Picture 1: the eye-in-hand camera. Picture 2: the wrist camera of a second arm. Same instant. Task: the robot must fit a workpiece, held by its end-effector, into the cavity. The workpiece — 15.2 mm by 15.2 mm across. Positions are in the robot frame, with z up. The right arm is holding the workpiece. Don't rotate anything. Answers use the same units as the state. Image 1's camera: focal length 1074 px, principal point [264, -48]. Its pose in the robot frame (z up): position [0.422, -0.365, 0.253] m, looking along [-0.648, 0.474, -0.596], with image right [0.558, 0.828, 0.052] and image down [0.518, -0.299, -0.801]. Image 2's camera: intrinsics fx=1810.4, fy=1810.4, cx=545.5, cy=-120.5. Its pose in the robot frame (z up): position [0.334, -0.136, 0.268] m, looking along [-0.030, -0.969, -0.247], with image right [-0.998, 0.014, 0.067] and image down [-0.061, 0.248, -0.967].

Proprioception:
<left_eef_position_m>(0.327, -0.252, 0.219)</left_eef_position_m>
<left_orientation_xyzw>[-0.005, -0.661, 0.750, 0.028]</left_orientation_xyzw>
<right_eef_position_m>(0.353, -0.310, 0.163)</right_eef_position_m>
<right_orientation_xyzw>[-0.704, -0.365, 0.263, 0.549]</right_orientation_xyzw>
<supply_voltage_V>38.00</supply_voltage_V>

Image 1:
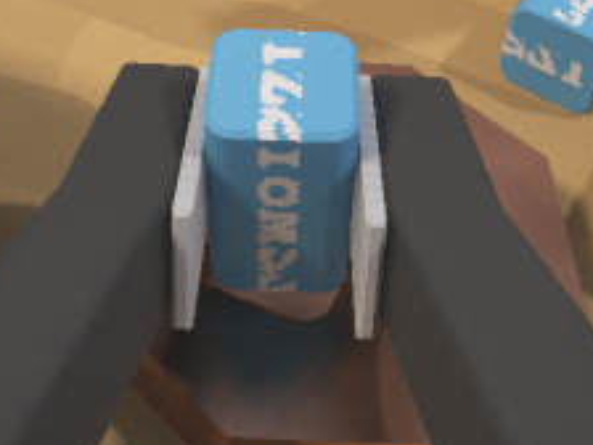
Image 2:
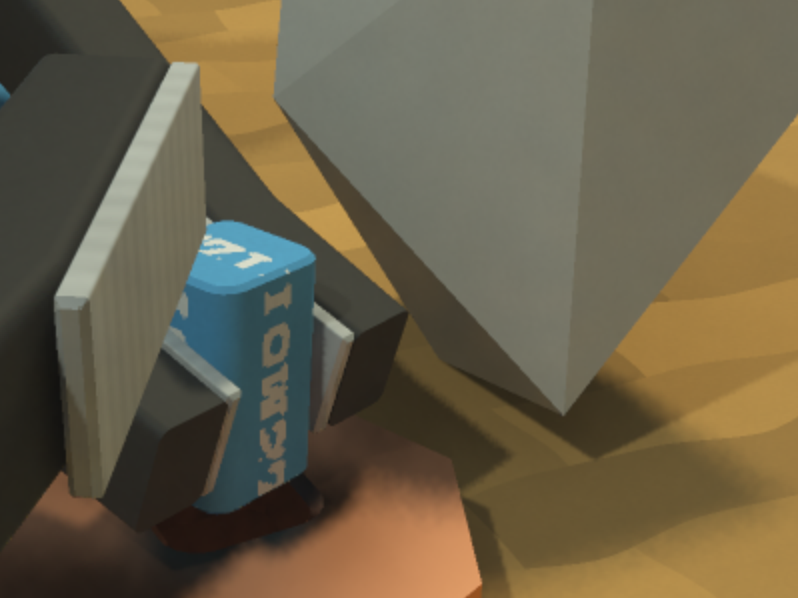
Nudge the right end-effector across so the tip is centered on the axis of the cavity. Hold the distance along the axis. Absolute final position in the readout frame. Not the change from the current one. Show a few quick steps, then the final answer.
Now at (0.353, -0.310, 0.163)
Move by (-0.001, 0.001, 0.000)
x: 0.353 - 0.001 = 0.352
y: -0.310 + 0.001 = -0.309
z: 0.163 + 0.000 = 0.163
=> (0.352, -0.309, 0.163)
